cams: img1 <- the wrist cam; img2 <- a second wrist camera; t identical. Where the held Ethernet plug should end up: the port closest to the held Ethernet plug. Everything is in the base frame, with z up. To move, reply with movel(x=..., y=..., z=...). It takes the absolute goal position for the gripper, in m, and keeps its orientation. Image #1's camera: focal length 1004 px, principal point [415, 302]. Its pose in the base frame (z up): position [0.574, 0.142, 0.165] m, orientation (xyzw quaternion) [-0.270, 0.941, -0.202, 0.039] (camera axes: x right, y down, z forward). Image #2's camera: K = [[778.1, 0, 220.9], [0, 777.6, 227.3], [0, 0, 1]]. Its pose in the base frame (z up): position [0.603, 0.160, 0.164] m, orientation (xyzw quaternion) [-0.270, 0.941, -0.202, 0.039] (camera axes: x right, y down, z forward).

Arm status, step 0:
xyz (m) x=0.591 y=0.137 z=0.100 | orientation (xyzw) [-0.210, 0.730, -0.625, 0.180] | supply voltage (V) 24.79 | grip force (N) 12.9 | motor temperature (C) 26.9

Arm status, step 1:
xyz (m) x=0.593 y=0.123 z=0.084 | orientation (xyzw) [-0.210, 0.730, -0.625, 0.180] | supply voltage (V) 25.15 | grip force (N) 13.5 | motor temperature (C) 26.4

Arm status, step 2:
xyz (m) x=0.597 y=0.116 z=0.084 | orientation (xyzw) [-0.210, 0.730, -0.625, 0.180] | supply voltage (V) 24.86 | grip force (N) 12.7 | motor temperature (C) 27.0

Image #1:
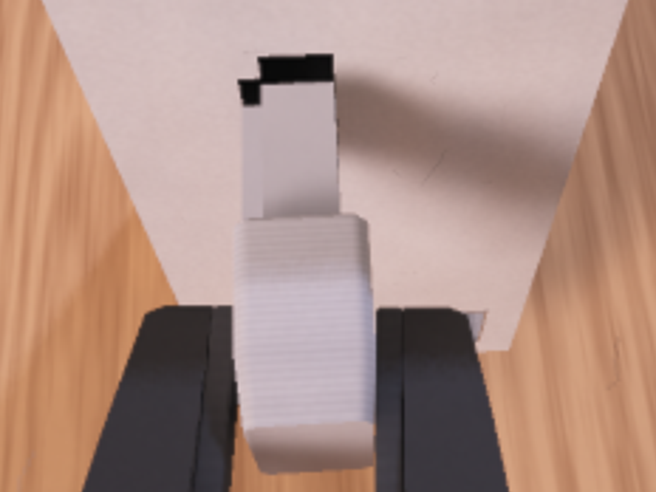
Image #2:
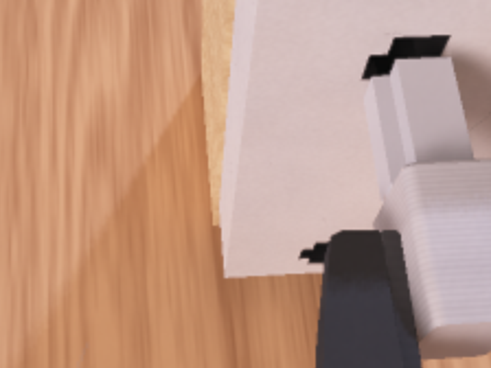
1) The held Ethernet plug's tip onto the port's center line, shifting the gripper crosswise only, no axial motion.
movel(x=0.597, y=0.116, z=0.085)
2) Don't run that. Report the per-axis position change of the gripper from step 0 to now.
x=0.006 y=-0.021 z=-0.016
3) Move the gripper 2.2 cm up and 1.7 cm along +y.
movel(x=0.597, y=0.133, z=0.106)
